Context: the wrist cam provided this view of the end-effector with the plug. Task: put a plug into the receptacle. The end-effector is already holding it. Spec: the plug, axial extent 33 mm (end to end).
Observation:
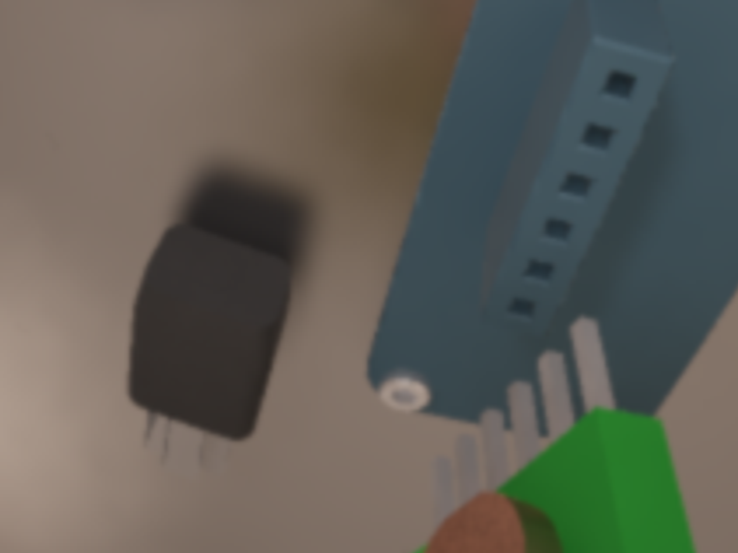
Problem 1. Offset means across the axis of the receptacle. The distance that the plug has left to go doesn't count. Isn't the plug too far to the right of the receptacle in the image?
No

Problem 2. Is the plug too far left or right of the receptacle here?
left

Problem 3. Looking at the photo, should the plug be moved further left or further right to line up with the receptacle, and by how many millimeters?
Further right, 5 mm

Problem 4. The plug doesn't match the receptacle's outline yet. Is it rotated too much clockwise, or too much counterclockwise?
It's rotated too much clockwise.

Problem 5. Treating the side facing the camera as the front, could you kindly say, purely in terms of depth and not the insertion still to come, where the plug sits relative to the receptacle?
Behind it

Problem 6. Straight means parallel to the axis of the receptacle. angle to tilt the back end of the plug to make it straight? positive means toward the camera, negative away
+6°

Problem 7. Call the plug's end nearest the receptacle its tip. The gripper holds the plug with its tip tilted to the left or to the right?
The tip is tilted to the left.

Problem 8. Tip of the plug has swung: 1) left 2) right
1

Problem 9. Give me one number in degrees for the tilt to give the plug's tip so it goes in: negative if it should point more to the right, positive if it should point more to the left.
-7°
